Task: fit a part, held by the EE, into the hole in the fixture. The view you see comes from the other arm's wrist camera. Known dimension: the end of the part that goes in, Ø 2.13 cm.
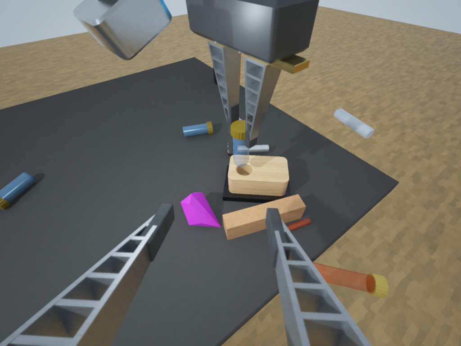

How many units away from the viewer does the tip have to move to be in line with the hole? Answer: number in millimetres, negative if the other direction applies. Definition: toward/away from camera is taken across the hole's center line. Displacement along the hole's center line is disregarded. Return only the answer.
8.8
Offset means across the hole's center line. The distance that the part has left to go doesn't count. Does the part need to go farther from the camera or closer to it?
Farther from the camera, by 8.8 mm.
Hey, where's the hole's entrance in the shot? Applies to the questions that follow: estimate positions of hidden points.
[244, 168]
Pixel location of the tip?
[241, 161]
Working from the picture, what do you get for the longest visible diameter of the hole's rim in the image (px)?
16 px
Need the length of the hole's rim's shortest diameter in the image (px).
12 px
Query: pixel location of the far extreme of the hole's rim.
[244, 162]
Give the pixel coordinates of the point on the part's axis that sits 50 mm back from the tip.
[241, 133]
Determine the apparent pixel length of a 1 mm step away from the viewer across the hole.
0.5
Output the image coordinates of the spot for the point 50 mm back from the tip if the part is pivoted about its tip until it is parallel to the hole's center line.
[241, 133]
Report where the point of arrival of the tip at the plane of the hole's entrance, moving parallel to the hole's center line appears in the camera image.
[240, 172]
